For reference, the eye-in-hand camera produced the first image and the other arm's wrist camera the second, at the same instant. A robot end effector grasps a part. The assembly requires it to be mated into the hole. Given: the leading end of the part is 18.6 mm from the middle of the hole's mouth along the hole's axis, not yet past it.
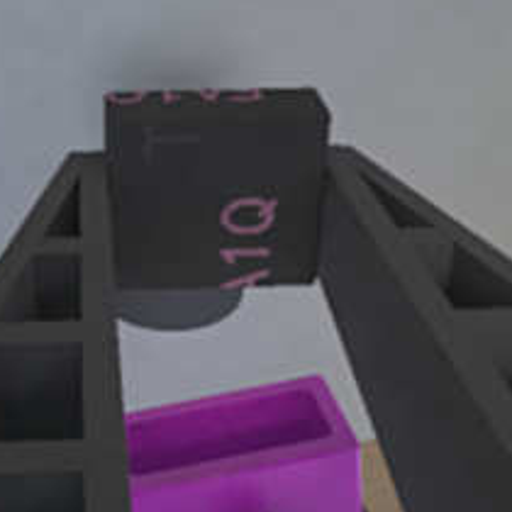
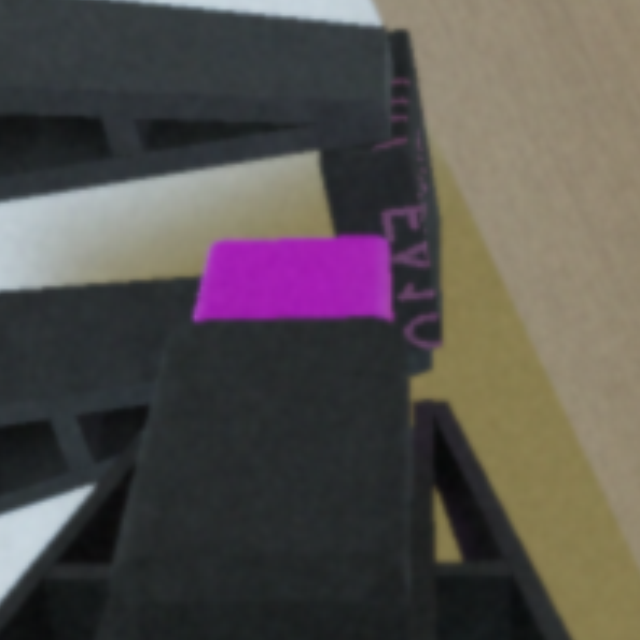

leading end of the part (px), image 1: [208, 270]
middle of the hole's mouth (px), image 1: [223, 430]
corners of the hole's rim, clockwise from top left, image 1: [117, 425], [309, 386], [335, 435], [129, 478]
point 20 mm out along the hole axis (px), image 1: [208, 289]
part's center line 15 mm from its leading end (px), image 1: [212, 151]
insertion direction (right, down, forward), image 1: [0.13, 0.88, 0.45]
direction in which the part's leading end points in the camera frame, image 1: [0.02, 0.90, 0.44]
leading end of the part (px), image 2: [383, 258]
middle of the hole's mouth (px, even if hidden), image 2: [310, 390]
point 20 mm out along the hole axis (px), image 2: [322, 263]
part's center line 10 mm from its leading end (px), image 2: [385, 194]
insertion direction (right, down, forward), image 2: [-0.06, 0.55, -0.83]
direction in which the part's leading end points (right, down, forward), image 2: [-0.05, 0.64, -0.76]
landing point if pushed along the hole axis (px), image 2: [379, 376]
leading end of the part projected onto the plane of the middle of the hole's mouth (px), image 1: [221, 397]

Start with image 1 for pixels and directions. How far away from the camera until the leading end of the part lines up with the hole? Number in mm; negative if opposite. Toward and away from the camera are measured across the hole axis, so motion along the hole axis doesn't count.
-5.7

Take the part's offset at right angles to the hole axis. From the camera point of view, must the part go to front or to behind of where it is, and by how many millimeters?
To front, 5.7 mm

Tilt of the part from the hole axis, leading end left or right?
left

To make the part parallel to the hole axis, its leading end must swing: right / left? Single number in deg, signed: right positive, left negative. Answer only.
7

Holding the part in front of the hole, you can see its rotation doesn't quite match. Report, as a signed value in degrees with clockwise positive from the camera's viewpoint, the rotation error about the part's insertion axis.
+7 degrees

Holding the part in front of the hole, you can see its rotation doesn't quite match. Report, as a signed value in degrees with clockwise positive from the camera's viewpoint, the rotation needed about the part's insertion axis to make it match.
-7 degrees

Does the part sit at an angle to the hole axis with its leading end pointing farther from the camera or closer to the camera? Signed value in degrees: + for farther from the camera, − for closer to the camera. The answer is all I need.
-1
